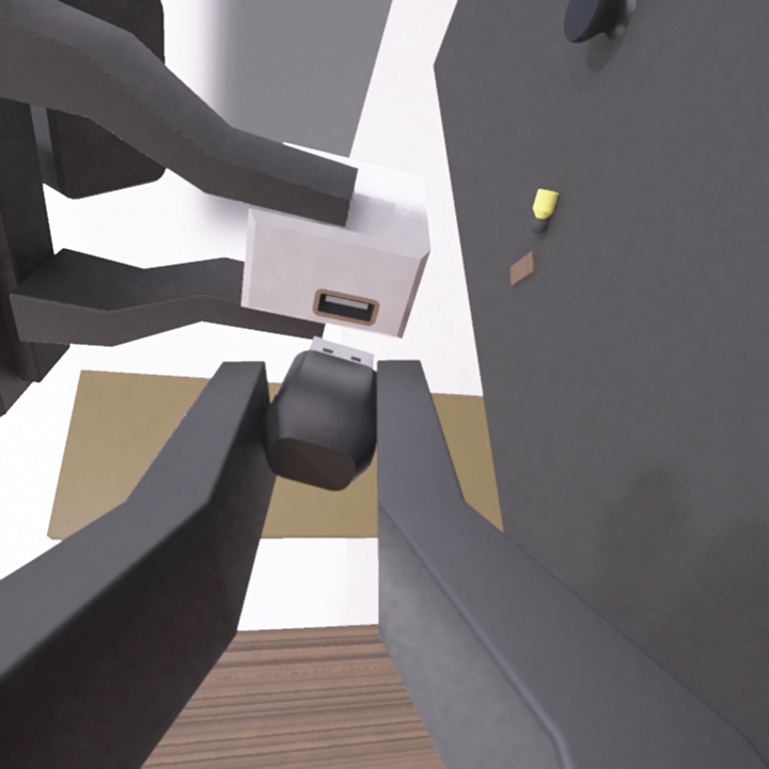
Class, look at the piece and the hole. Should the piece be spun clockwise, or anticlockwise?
anticlockwise
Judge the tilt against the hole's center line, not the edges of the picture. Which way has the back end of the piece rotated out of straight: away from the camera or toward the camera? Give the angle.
Toward the camera, 16.6°
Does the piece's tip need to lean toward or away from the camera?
It needs to lean toward the camera.
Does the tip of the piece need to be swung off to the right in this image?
No.
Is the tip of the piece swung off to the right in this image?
Yes.
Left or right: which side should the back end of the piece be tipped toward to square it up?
Right
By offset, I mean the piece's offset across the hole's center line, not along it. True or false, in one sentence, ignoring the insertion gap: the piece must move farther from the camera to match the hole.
True, it must move farther from the camera.
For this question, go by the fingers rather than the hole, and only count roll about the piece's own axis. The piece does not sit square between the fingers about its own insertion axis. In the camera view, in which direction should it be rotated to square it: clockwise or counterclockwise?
Counterclockwise
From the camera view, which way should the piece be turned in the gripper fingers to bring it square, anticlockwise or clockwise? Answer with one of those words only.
anticlockwise
